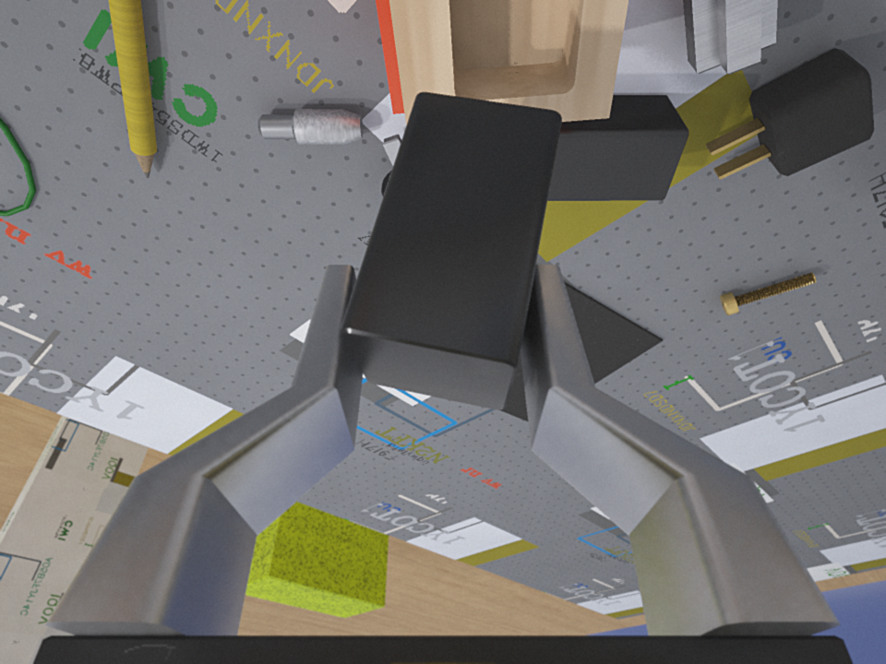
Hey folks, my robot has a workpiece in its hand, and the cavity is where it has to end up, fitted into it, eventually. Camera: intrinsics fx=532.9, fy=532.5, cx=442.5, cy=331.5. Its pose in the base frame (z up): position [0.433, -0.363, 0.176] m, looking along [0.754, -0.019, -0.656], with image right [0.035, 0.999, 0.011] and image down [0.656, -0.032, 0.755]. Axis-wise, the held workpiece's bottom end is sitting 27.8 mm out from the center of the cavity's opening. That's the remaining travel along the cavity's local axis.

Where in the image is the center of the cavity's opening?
(515, 34)

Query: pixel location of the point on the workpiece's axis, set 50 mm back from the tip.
(432, 369)

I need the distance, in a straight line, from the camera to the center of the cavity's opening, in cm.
14.1 cm

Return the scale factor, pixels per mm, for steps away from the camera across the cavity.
4.6

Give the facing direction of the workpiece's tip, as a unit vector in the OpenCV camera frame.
[0.22, -0.90, 0.37]

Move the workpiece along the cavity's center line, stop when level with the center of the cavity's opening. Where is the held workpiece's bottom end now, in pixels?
(478, 91)

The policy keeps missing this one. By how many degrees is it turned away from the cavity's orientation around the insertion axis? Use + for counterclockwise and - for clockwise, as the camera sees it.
-4°

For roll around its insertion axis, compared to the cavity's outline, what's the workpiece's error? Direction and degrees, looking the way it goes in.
Clockwise 4°

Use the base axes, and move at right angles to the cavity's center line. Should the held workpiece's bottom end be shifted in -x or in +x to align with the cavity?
-x

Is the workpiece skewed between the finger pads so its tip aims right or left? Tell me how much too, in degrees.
right, 13°

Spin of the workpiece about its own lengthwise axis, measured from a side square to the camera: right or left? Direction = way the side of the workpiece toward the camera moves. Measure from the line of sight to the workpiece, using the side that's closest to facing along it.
left

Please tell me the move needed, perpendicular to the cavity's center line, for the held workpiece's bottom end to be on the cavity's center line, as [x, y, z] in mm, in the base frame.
[-12.9, 8.4, 0.0]

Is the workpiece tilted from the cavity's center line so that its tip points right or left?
right

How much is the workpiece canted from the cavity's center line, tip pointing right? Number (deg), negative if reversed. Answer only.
18

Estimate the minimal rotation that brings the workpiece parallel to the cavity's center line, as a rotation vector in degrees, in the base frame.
[-14, -18, 0]

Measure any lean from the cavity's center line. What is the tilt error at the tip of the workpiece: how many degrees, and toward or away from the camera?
15° toward the camera

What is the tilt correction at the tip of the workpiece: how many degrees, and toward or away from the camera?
15° away from the camera

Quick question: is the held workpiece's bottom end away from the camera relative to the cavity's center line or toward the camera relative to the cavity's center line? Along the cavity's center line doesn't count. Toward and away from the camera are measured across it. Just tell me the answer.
away
